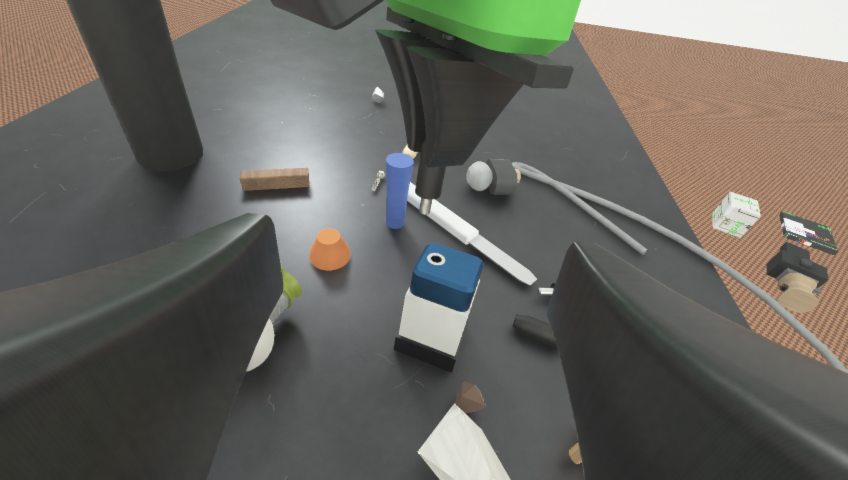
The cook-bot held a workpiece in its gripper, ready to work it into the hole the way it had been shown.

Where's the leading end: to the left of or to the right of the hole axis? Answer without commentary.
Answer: left
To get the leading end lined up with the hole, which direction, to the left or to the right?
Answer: right
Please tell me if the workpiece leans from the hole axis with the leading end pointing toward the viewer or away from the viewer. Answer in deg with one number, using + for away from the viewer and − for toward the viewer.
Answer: -2
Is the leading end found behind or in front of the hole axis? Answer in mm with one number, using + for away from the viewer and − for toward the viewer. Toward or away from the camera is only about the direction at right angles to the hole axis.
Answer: +3
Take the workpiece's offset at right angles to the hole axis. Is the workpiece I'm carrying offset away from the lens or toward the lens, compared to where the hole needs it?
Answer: It's offset away from the lens.
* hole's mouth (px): [436, 259]
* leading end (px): [424, 212]
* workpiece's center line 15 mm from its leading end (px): [429, 185]
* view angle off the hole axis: 50 degrees
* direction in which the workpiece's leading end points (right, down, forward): [-0.14, 0.81, 0.57]
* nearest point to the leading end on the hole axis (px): [444, 220]
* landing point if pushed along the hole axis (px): [417, 251]
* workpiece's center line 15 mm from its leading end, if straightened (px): [429, 186]
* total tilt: 2 degrees
